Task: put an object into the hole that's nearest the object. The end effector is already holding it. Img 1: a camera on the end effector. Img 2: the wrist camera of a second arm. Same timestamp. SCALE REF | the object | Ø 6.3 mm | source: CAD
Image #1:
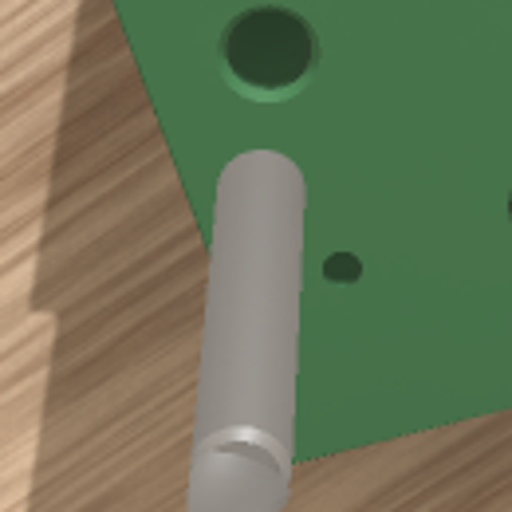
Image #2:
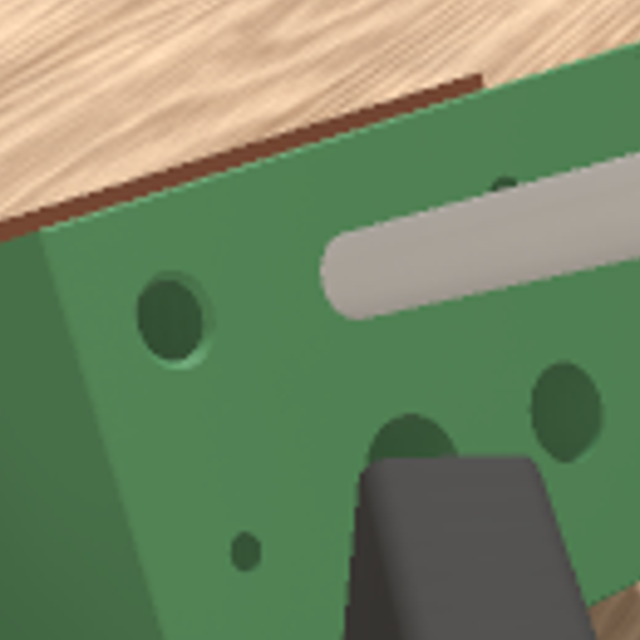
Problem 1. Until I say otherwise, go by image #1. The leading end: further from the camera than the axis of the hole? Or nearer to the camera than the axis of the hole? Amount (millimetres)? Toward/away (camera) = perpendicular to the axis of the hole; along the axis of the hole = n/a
0.0 mm
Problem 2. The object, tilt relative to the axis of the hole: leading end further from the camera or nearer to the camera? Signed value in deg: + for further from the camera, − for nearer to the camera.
0.0
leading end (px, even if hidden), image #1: (261, 185)
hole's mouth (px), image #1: (268, 54)
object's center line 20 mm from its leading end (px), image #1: (250, 335)
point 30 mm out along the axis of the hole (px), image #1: (254, 252)
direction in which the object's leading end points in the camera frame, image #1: [0.08, -0.69, 0.72]
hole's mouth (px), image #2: (175, 319)
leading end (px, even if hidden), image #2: (348, 277)
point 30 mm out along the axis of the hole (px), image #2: (437, 254)
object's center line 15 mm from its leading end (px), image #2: (498, 240)
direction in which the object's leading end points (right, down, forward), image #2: [-0.51, 0.05, 0.86]
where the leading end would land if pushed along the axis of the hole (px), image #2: (177, 319)
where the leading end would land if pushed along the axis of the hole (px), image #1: (270, 54)
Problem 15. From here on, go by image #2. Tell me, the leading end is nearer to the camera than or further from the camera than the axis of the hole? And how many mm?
0.2 mm further
